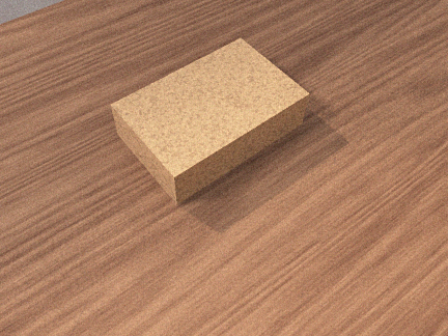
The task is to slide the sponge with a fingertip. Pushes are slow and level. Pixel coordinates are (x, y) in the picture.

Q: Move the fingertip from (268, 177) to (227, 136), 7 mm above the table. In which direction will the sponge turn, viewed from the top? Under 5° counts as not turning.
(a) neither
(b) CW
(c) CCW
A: a
